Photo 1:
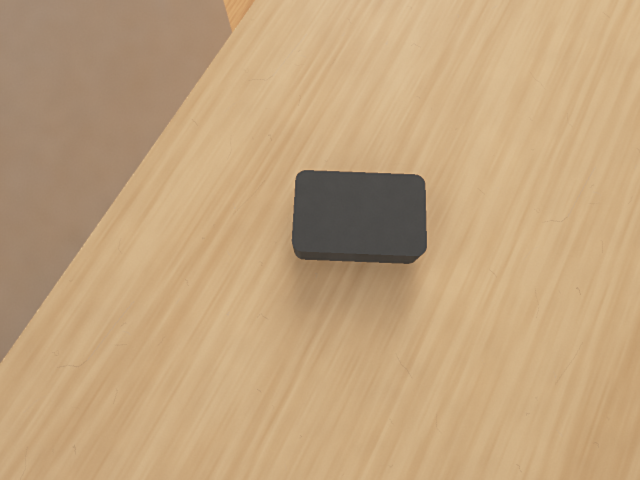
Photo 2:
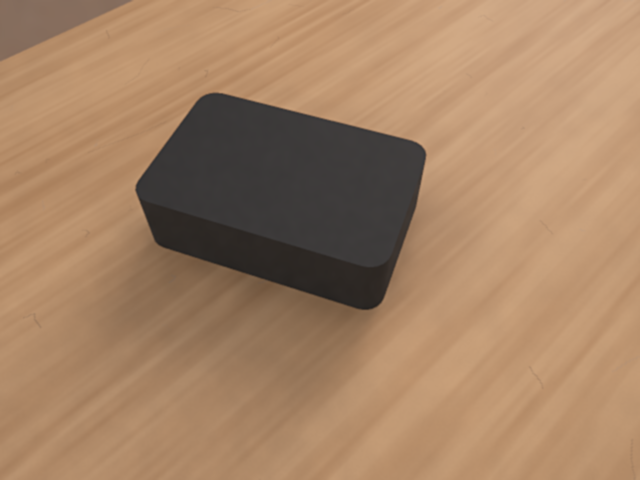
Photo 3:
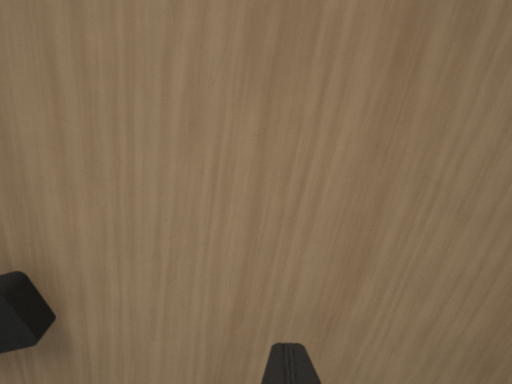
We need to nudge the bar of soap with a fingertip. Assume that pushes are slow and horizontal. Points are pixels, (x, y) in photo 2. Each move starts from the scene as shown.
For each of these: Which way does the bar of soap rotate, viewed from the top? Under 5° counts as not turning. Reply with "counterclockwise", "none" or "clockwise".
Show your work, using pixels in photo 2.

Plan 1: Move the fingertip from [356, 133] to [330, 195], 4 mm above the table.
Center of mass: [285, 194]
Looking along the push, its line passes 14 mm left of the center of mass.
Pushing on the left turns it clockwise.
Answer: clockwise

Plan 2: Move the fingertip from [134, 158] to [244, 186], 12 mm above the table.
Center of mass: [285, 194]
Looking along the push, its line passes 1 mm right of the center of mass.
That leaves almost no lever to turn it.
Answer: none

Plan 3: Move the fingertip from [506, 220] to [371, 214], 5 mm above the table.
Center of mass: [285, 194]
Looking along the push, its line passes 1 mm left of the center of mass.
That leaves almost no lever to turn it.
Answer: none

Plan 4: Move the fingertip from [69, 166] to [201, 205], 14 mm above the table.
Center of mass: [285, 194]
Looking along the push, its line passes 16 mm right of the center of mass.
Pushing on the right turns it counterclockwise.
Answer: counterclockwise

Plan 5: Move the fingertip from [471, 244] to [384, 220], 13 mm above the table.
Center of mass: [285, 194]
Looking along the push, its line passes 1 mm right of the center of mass.
That leaves almost no lever to turn it.
Answer: none
